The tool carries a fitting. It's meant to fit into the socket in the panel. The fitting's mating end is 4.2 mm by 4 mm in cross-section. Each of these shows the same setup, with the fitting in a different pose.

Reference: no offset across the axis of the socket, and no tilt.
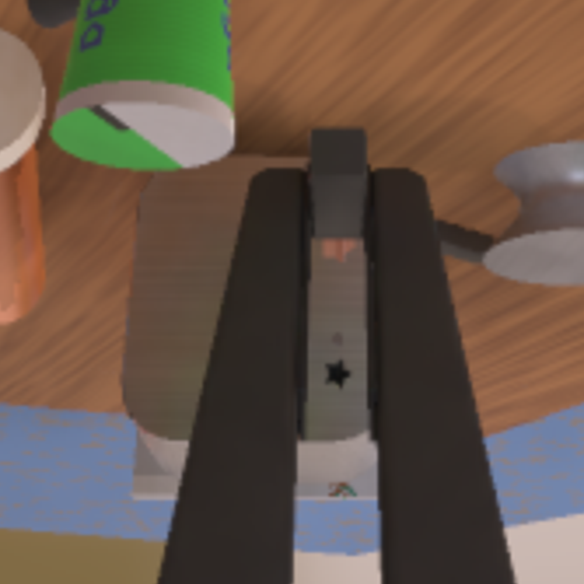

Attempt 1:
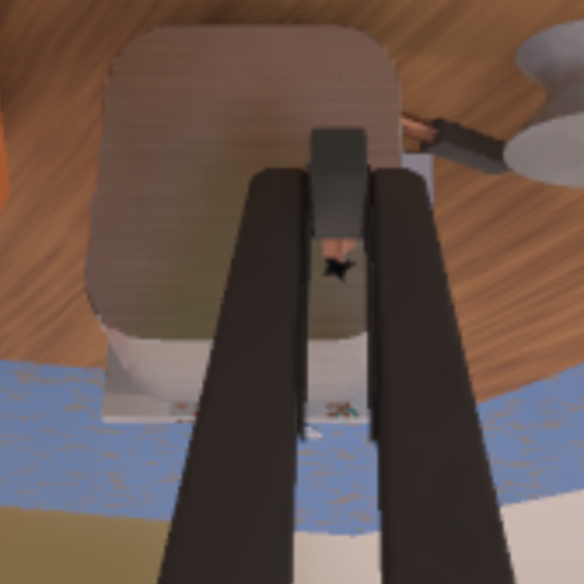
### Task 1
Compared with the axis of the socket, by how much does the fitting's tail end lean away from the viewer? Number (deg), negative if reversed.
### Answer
0
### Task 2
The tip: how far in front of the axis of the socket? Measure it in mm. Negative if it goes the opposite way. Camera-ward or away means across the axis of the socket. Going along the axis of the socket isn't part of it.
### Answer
5.2
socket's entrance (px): (337, 264)

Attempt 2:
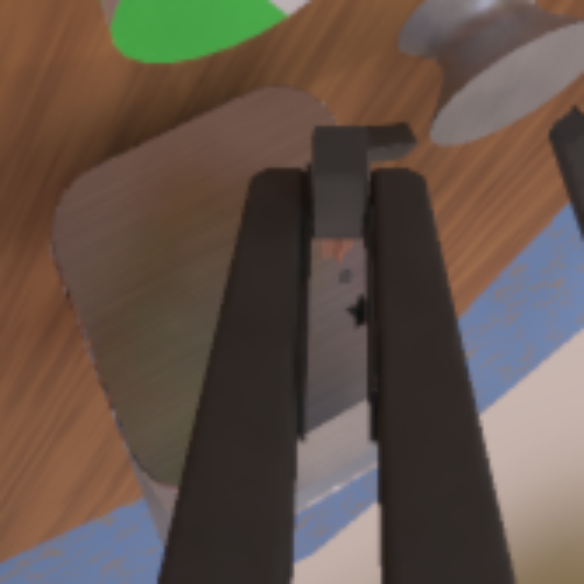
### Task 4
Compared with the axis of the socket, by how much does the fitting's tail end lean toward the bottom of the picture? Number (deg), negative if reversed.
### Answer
0
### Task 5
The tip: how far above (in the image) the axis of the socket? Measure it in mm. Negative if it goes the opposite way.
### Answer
0.6
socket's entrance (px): (363, 311)

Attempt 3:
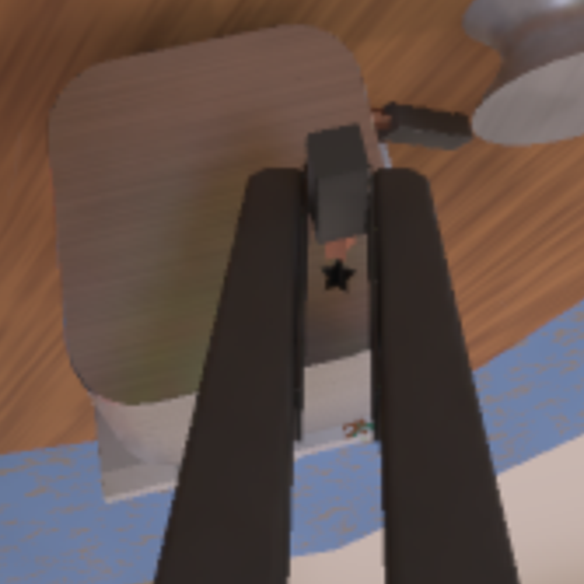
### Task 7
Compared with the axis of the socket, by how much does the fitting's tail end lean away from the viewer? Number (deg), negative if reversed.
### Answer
0
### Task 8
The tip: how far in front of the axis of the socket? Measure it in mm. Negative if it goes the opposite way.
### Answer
0.0
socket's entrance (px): (337, 275)
